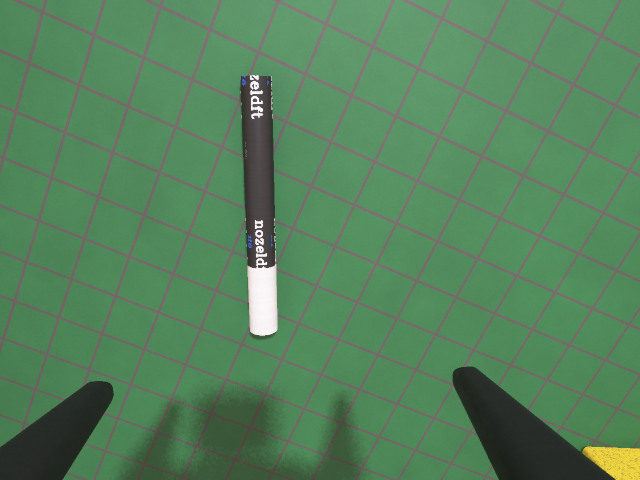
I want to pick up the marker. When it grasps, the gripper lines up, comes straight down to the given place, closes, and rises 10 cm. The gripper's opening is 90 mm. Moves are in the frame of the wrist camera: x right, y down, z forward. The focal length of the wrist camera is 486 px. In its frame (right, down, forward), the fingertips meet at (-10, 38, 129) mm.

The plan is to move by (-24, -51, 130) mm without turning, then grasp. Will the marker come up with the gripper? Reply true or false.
false

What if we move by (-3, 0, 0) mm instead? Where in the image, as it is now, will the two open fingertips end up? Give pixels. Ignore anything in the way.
(100, 390) and (439, 377)

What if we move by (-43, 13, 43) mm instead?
(43, 389) and (297, 379)

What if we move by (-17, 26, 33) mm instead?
(105, 438) and (375, 427)

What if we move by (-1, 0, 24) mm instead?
(142, 367) and (428, 355)
